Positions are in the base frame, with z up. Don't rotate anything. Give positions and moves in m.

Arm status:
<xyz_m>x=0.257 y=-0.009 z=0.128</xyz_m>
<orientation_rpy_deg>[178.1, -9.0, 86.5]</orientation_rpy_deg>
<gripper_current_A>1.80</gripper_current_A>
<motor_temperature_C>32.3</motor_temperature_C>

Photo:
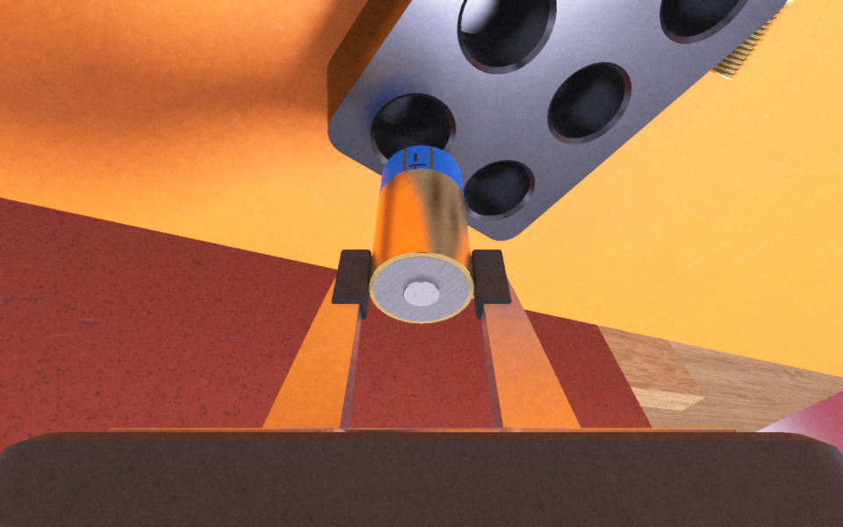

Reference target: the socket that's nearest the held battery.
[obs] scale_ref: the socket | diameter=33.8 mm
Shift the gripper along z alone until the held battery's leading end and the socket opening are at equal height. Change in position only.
x=0.000 y=0.000 z=-0.023
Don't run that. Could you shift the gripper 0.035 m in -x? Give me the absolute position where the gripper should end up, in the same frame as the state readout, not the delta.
x=0.222 y=-0.009 z=0.128
